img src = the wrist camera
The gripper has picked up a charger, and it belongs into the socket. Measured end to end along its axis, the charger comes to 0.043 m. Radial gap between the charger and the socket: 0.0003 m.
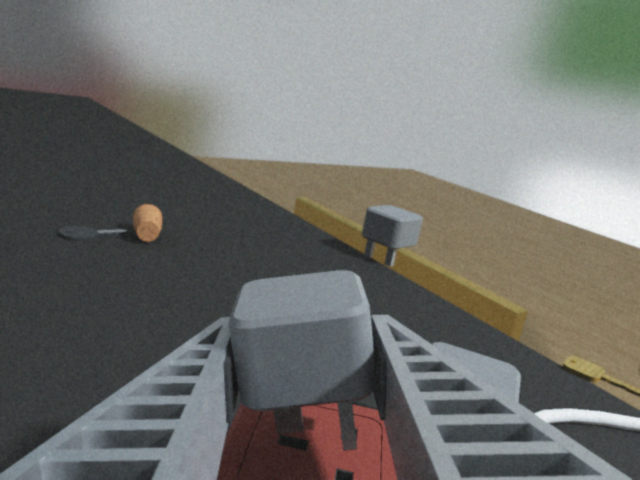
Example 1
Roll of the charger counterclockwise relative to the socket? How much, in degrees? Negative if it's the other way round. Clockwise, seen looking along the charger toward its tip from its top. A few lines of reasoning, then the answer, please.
Across its tip, its midline runs from (277, 431) to (353, 423)
Matched to the socket, that would run from (277, 428) to (353, 426)
So it's rolled about 8° counterclockwise
Answer: 8

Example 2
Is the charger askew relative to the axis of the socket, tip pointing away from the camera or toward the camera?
toward

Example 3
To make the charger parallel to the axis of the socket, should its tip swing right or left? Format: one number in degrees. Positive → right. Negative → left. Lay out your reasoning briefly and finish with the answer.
Tip at (315, 427)
30 mm back along its center line: (303, 334)
If it were straight, that would be at (332, 338)
The difference has a component of 29.5 px left
At about 3.48 px/mm, that's 29.5 / 3.48 = 8.5 mm
Its top leans asin(8.5 / 30) = 16° that way, so its tip points right
Answer: -16

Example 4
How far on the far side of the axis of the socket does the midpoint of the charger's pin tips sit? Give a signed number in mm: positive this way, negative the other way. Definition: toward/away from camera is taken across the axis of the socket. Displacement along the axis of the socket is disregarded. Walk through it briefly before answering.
Tip at (315, 427), socket at (316, 447)
Gap along the axis ≈ 8.7 mm
Pushed straight in, it lands at (310, 451)
Its miss has a component of 4.9 px toward the camera
Scale that way ≈ 2.05 px/mm
Offset = 4.9 / 2.05 = 2.4 mm
Answer: -2.4
